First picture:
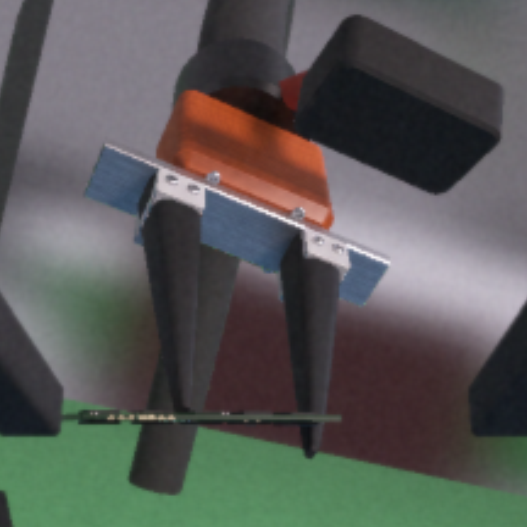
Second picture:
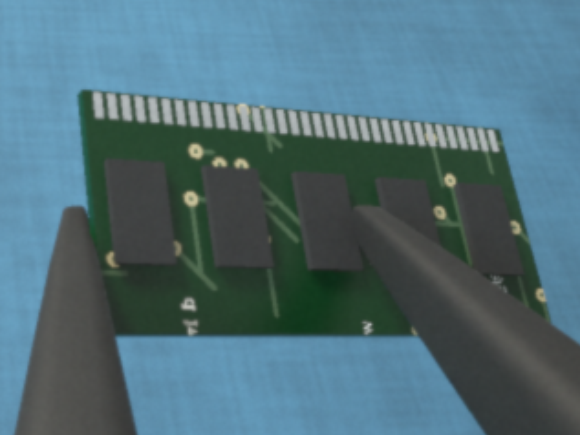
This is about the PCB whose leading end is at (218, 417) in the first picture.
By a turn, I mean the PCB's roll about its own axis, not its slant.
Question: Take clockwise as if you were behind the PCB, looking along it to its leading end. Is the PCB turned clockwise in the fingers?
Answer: yes
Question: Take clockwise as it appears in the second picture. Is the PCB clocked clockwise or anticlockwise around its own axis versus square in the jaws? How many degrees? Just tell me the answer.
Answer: clockwise, 18 deg
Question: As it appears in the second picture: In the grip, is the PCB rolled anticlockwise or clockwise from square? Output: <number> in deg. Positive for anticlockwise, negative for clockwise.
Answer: -18
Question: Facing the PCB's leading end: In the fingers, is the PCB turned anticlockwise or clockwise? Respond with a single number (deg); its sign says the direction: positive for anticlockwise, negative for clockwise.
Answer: 18
